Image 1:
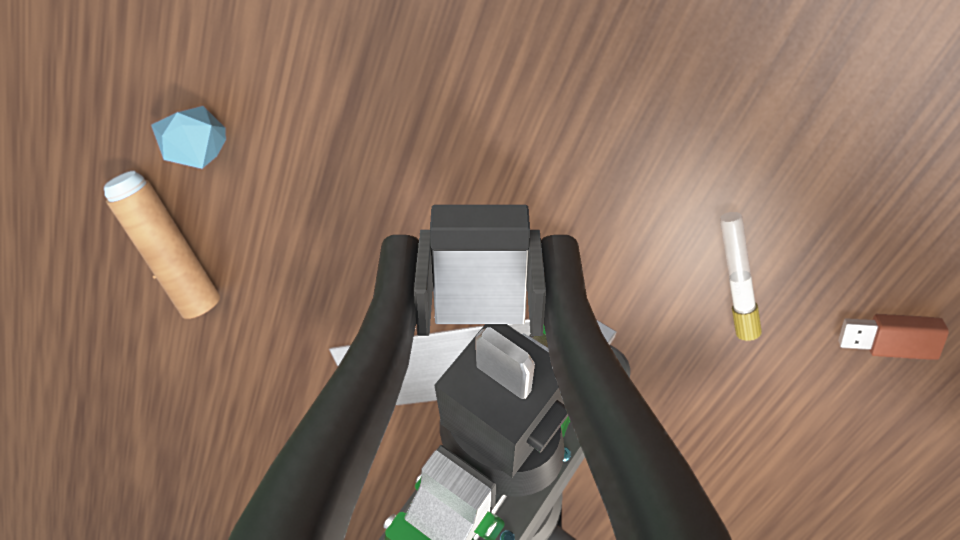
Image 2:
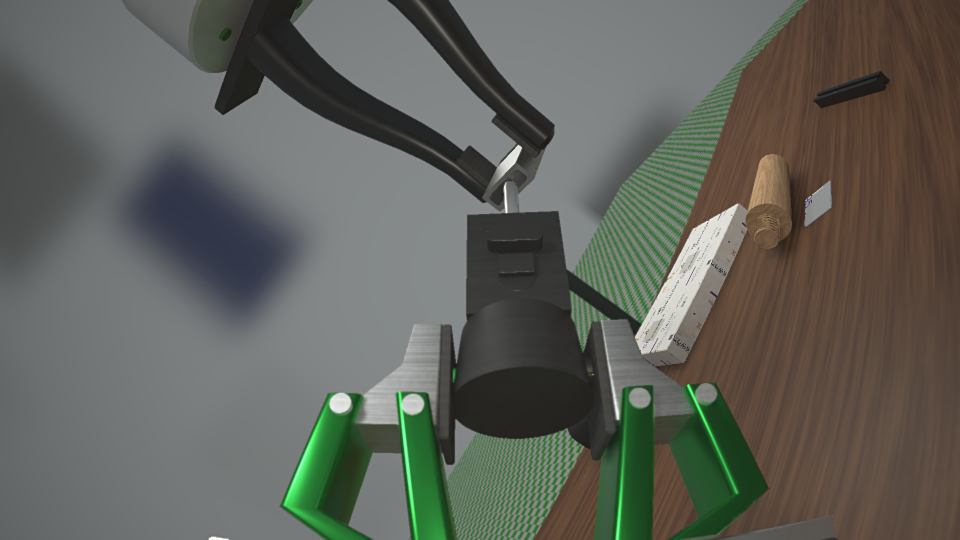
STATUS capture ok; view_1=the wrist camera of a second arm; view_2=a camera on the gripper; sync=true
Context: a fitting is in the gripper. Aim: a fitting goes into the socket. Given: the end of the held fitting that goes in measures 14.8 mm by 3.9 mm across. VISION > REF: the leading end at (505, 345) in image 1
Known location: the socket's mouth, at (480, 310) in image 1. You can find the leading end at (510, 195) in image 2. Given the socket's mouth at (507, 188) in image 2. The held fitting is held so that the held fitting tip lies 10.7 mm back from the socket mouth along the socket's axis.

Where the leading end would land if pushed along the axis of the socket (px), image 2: (518, 177)
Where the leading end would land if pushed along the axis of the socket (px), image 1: (506, 310)
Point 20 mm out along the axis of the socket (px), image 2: (491, 223)
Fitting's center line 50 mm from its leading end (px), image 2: (519, 341)

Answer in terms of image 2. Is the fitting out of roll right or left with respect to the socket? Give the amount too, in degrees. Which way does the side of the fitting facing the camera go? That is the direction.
Left, 38 degrees

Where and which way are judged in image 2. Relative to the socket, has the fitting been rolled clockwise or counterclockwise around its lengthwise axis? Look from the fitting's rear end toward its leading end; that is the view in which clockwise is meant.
Counterclockwise

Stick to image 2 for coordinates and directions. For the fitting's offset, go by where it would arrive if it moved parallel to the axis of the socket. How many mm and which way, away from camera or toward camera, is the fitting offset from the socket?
5.2 mm toward the camera.
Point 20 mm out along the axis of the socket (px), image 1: (480, 372)
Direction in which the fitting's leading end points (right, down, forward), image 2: [-0.01, -0.78, 0.62]

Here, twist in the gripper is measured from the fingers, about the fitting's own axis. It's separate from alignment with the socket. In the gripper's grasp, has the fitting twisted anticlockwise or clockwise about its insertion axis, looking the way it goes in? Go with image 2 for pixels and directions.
Anticlockwise

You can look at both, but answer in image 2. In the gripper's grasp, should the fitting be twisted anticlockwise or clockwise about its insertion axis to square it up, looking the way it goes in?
Clockwise

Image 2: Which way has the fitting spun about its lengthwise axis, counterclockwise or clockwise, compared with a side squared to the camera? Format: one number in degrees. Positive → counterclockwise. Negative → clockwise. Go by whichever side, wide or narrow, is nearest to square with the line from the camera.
-2

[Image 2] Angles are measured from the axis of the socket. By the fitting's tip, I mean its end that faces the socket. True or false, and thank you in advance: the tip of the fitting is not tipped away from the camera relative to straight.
True

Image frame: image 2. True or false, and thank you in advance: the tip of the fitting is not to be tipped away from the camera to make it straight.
False
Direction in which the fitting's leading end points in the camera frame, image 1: [-0.01, -0.49, -0.87]
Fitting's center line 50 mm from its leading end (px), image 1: (502, 417)
